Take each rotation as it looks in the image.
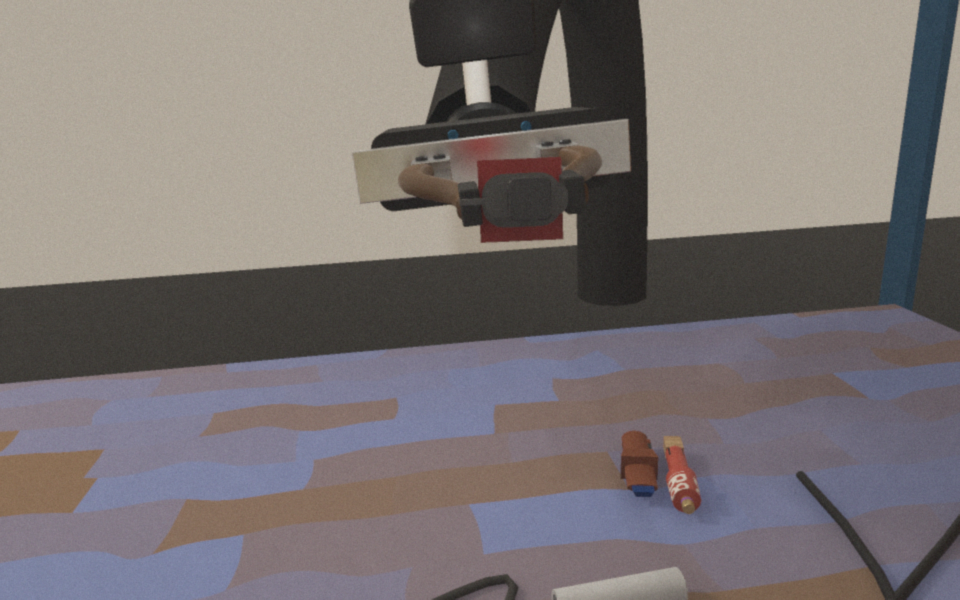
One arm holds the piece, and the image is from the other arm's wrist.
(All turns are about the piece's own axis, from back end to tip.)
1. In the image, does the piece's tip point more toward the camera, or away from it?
toward
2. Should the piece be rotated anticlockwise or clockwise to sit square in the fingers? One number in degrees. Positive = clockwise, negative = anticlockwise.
-4
